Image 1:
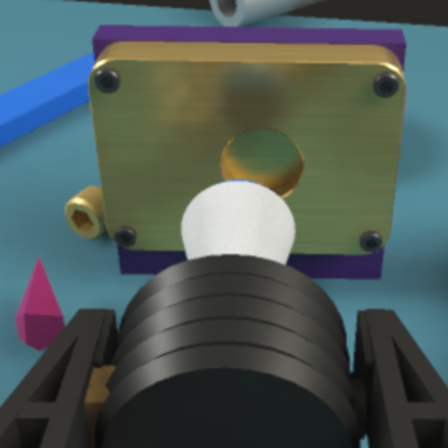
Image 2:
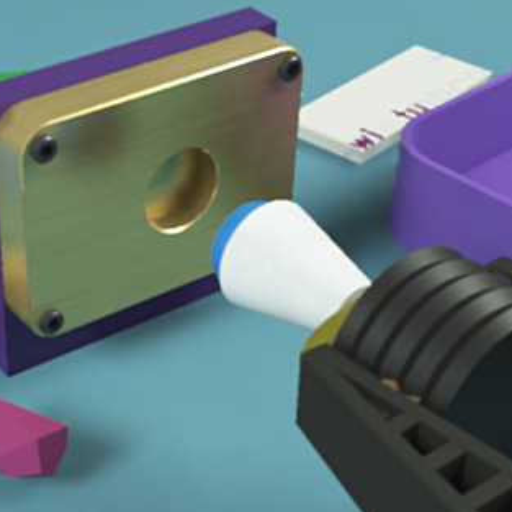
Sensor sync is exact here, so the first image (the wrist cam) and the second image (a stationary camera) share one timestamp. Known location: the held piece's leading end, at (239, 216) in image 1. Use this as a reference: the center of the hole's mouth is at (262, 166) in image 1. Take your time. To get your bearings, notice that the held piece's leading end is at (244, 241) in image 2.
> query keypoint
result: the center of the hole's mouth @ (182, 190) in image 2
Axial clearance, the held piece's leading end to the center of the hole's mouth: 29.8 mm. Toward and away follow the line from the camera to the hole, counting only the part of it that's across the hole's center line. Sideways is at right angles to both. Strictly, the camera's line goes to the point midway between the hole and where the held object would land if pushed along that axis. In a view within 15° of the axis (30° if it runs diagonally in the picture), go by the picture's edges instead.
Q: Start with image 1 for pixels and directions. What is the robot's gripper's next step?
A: Tilt the held piece's rear end 2 deg away from the viewer, pivoting on its tip. Move the held piece 5 mm to the right and 3 mm away from the viewer. Then slide it straight in.

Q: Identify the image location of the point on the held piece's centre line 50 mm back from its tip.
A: (232, 355)

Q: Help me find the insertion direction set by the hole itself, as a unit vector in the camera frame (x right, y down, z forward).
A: [0.03, -0.57, 0.82]

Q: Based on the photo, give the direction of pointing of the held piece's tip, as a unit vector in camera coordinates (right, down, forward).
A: [0.00, -0.54, 0.84]

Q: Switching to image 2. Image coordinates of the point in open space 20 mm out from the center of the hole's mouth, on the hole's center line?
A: (233, 227)

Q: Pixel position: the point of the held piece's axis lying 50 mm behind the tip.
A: (407, 345)

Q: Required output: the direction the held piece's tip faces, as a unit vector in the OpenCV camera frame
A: [-0.58, -0.46, 0.67]

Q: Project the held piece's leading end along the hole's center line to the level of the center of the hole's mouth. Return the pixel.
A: (167, 185)

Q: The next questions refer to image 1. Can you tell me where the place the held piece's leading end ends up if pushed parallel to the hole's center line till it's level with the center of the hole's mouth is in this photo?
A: (245, 155)

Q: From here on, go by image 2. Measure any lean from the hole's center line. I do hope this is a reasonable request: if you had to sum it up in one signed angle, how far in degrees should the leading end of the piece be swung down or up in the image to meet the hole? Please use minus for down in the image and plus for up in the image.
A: +3°

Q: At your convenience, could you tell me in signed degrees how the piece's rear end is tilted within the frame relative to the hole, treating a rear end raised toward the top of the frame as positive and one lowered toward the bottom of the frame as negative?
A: +3°
